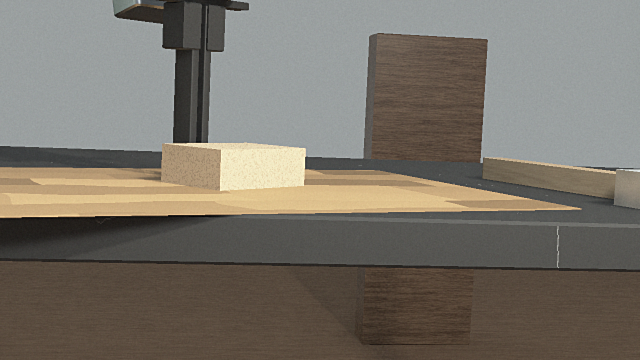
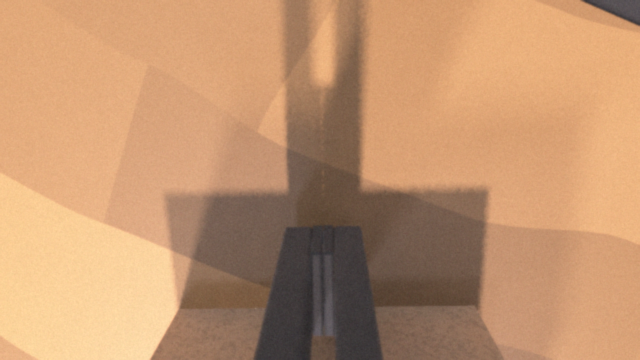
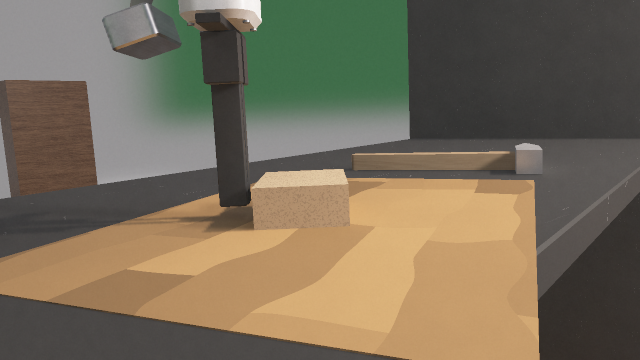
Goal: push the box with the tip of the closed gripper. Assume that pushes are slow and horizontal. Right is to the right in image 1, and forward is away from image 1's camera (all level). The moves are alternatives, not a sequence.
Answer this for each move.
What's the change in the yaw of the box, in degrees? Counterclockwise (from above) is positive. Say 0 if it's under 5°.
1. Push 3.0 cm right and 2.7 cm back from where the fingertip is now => 0
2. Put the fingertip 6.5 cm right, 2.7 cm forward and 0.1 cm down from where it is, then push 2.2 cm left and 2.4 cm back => 6
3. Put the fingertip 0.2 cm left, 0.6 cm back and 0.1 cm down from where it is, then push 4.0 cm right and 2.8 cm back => 0
